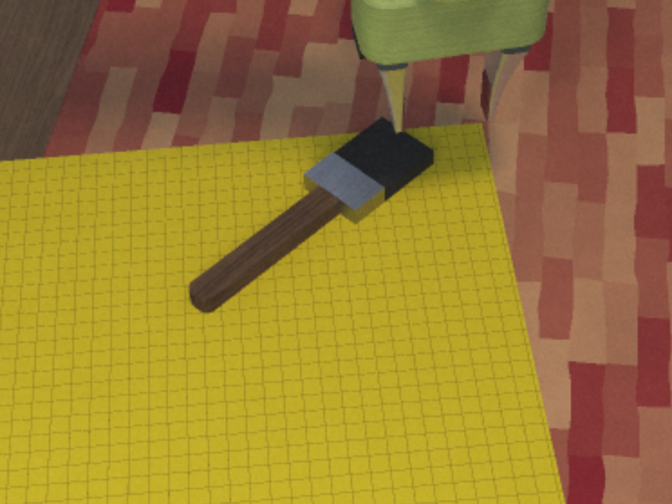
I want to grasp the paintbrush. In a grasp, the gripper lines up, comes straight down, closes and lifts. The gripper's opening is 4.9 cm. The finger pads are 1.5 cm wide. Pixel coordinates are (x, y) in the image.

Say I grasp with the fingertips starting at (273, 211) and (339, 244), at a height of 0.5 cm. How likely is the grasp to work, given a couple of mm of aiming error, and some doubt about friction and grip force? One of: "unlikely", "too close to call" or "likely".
likely
